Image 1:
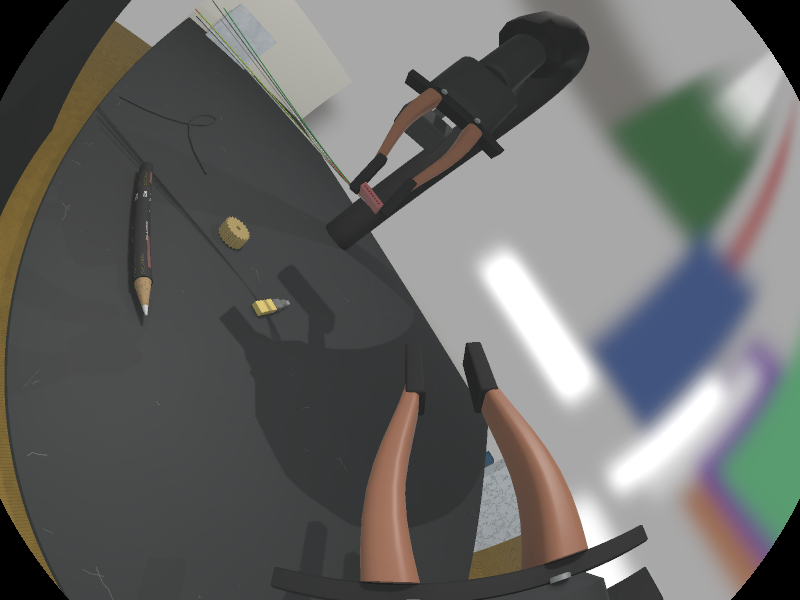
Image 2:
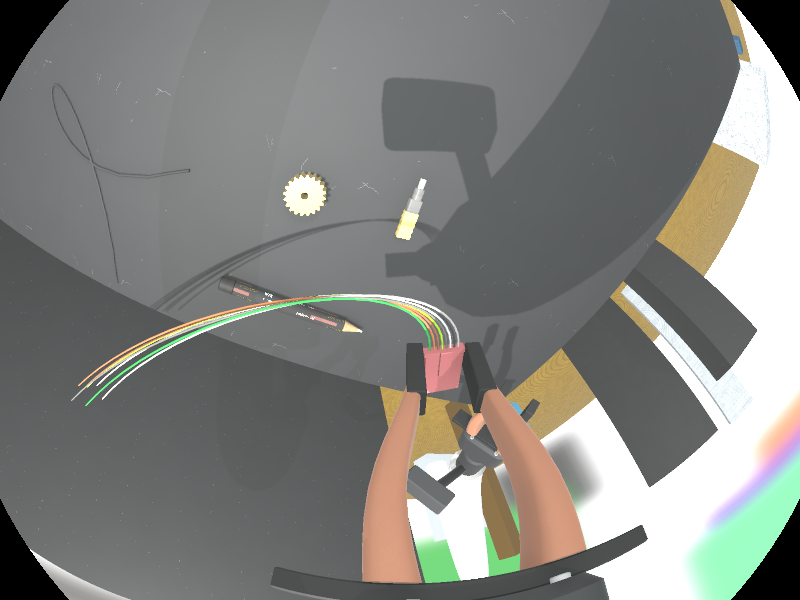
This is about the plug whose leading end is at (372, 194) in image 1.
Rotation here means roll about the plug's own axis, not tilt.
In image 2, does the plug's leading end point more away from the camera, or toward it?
away

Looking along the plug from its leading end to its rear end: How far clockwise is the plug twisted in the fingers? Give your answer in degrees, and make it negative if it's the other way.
13

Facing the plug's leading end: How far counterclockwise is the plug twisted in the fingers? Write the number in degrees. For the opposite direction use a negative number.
-13
